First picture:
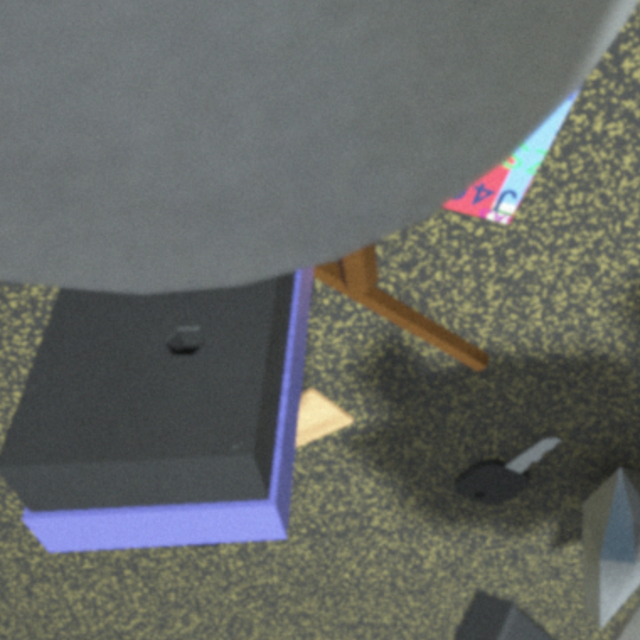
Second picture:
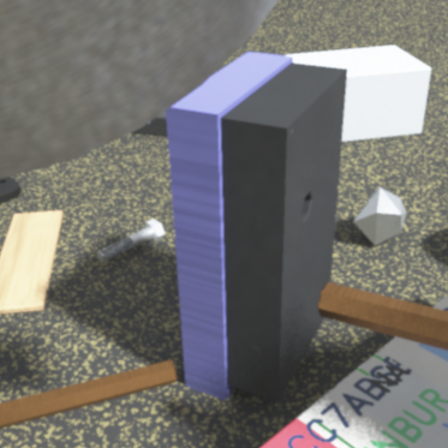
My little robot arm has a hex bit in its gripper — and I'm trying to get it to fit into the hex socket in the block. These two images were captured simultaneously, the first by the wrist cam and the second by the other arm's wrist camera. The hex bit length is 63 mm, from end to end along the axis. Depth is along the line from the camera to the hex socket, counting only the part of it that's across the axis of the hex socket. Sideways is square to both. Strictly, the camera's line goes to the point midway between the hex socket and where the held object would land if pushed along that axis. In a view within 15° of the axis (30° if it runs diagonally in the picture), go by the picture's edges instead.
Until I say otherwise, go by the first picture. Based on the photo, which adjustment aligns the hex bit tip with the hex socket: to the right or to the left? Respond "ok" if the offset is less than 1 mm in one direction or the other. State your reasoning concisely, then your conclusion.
Tip at (360, 281), hex socket at (185, 341)
Gap along the axis ≈ 15.4 mm
Pushed straight in, it lands at (368, 337)
Its miss has a component of 177.1 px to the right
Scale that way ≈ 5.41 px/mm
Offset = 177.1 / 5.41 = 32.7 mm
Final answer: Left
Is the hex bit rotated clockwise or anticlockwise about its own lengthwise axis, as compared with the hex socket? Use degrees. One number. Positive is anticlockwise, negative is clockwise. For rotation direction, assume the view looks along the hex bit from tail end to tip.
-5
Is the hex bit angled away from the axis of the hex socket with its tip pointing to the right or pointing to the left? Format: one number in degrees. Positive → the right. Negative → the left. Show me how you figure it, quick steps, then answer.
Tip at (360, 281)
10 mm back along its center line: (354, 240)
If it were straight, that would be at (354, 239)
The difference has a component of 0.2 px to the left
At about 5.92 px/mm, that's 0.2 / 5.92 = 0.0 mm
Its tail end leans asin(0.0 / 10) = 0° that way
Final answer: 0
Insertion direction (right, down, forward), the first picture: [-0.04, 0.65, 0.76]
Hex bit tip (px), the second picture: (322, 298)
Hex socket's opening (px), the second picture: (307, 206)
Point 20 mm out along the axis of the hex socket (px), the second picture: (389, 223)
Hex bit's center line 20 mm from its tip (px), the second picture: (428, 326)
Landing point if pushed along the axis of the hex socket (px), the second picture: (249, 279)
